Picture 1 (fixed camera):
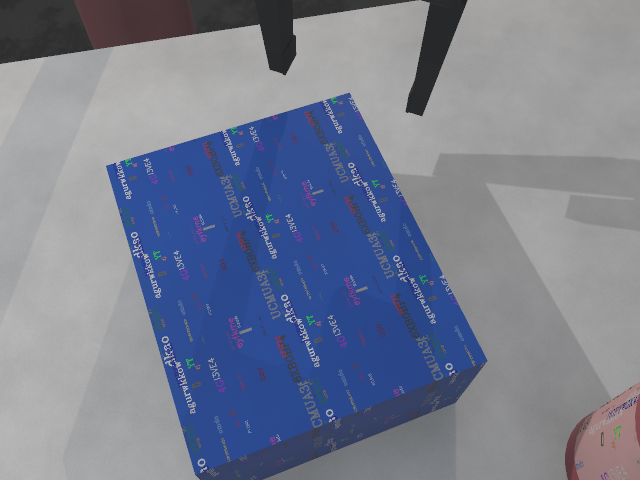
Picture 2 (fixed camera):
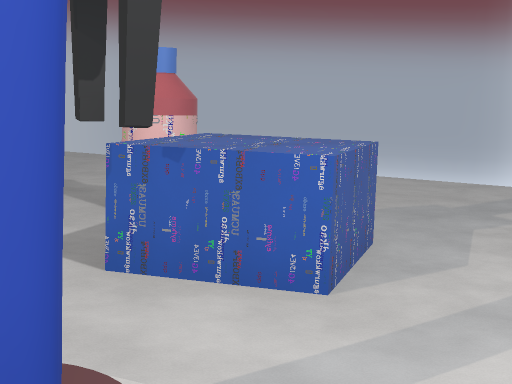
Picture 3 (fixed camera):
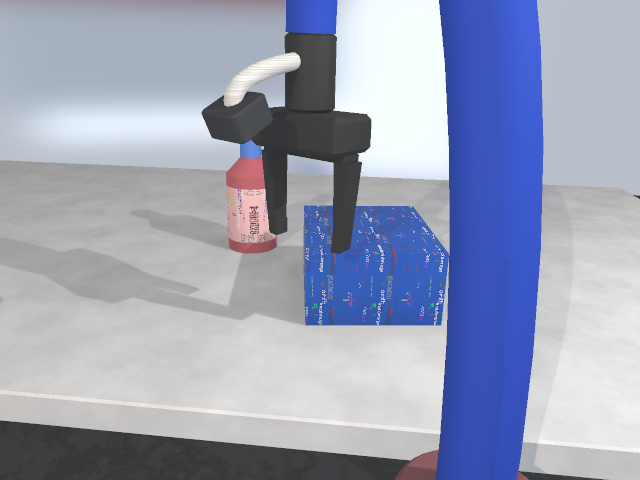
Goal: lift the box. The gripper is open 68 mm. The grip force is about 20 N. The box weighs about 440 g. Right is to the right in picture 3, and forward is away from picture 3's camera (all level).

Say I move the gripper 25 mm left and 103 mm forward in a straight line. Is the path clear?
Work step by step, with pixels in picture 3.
Path of the gripper's tip: [308, 241] to [287, 210]
Height above the table: 88 mm to 88 mm
Nothing is in the way.
Answer: Yes.
